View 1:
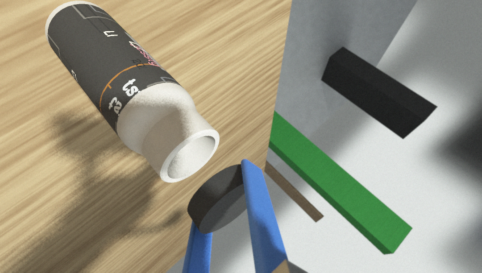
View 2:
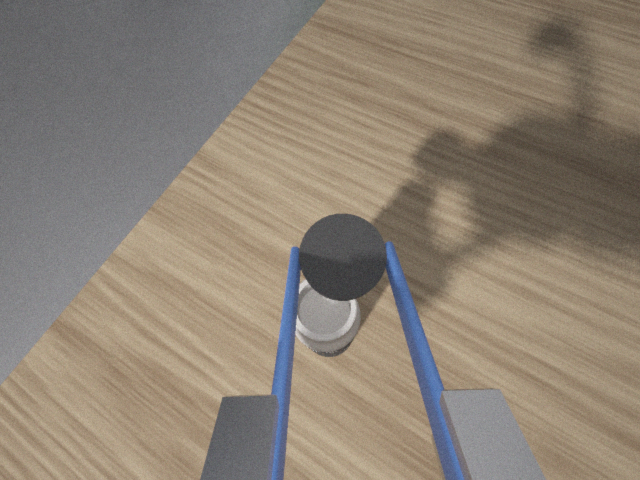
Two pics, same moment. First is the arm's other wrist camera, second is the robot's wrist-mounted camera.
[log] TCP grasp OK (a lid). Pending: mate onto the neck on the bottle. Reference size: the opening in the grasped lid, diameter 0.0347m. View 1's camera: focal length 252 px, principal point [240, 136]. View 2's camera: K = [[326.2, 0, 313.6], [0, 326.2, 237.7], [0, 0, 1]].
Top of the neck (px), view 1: [192, 157]
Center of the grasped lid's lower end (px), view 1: [219, 190]
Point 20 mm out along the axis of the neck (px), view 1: [219, 188]
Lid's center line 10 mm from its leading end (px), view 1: [230, 205]
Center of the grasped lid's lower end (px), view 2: [341, 259]
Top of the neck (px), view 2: [323, 305]
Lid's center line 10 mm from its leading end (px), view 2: [342, 255]
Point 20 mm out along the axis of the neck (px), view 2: [321, 297]
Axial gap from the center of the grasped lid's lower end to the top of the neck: 15 mm
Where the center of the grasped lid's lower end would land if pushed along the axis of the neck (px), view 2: [341, 268]
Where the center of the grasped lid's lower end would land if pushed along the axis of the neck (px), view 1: [202, 171]

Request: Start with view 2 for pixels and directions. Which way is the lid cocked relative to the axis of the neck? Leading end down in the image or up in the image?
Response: Up

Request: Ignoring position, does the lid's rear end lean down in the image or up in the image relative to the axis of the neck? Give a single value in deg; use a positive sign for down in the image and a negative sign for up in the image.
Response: 7

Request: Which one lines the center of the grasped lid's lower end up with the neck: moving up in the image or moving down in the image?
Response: Down

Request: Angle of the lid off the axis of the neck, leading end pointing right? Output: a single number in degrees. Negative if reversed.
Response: 0

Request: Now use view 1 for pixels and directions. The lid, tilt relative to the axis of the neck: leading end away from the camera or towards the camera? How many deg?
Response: Away, 7°

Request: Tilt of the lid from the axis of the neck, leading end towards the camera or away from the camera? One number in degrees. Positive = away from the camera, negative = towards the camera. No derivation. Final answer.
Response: 7
